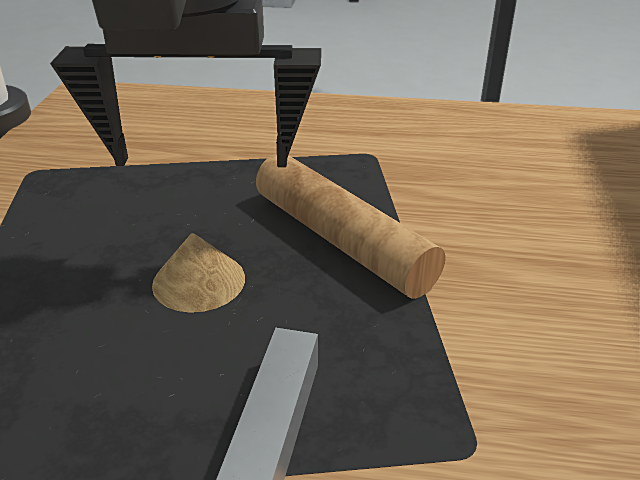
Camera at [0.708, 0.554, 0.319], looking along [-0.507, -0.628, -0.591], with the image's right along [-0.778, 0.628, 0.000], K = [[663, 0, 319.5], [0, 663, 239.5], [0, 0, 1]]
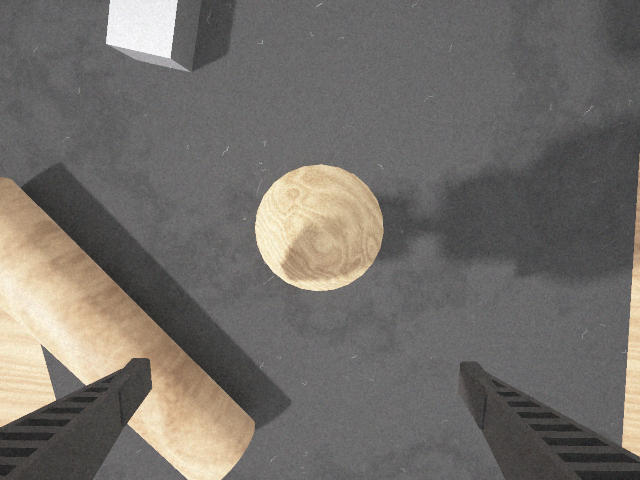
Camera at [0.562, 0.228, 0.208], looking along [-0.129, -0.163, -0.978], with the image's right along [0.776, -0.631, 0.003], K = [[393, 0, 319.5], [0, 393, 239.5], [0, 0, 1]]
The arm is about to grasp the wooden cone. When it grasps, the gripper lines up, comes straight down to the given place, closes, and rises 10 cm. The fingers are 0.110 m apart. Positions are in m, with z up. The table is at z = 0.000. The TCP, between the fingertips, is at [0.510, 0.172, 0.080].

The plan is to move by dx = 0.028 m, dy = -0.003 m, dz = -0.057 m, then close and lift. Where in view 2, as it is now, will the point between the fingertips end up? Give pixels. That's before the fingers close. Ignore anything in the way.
[356, 283]

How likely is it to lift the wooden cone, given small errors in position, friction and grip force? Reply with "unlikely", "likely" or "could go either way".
unlikely
